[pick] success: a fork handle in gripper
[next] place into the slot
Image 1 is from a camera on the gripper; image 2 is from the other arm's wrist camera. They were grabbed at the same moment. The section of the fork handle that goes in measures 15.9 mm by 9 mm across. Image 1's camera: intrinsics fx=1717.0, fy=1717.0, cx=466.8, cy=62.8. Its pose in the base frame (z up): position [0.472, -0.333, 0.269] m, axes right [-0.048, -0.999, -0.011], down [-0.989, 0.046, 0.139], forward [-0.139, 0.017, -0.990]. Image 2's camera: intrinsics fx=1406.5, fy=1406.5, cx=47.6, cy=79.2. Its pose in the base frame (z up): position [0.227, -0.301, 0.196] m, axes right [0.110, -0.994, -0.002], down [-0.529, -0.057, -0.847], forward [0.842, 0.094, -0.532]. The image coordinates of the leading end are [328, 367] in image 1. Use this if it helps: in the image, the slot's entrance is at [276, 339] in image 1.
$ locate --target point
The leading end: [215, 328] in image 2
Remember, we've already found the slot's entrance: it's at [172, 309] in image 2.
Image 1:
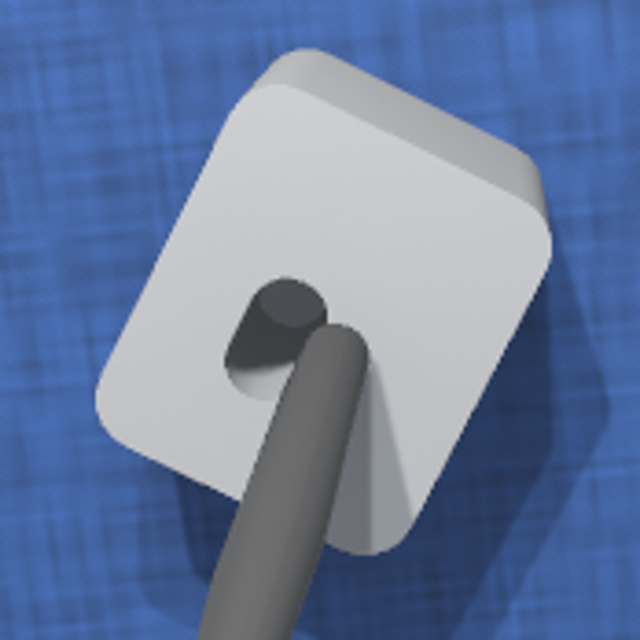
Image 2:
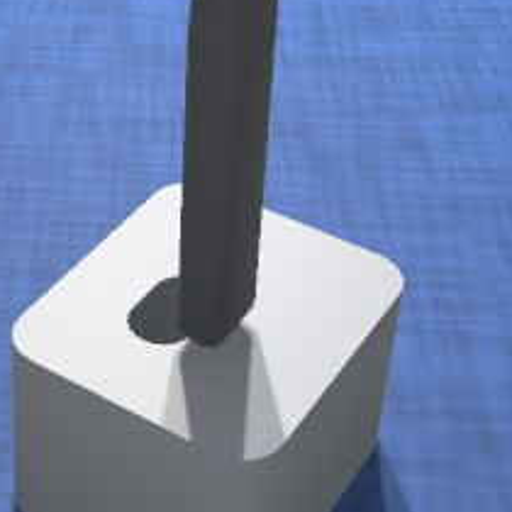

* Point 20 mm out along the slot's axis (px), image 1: [257, 387]
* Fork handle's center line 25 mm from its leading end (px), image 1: [306, 437]
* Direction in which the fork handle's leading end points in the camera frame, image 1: [0.03, -0.17, 0.98]
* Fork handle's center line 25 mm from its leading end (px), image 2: [222, 206]
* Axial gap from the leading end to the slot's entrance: 0.3 mm
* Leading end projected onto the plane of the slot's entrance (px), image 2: [215, 329]
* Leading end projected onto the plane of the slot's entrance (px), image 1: [328, 366]

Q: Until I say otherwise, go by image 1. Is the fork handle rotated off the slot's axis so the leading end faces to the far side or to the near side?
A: Near side

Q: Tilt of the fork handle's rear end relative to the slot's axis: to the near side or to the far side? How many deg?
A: 2° to the far side

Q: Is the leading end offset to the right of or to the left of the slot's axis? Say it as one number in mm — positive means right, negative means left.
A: 8.0

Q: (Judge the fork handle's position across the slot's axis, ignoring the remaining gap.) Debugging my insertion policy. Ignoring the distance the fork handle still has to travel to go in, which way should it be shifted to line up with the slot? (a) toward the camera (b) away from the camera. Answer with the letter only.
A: a

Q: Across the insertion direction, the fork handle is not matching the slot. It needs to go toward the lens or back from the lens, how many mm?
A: Toward the lens, 1.2 mm.

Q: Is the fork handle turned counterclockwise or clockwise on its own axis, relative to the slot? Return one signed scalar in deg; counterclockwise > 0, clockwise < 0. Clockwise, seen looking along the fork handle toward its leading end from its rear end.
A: 1

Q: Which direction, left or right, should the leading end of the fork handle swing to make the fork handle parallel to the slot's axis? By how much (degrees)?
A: 0°

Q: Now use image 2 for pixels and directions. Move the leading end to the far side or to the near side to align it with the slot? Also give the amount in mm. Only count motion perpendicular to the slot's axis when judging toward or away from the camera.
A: 4.0 mm to the far side

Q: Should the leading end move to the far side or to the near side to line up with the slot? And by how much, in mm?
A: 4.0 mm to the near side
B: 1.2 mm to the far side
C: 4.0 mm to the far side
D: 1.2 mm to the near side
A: C
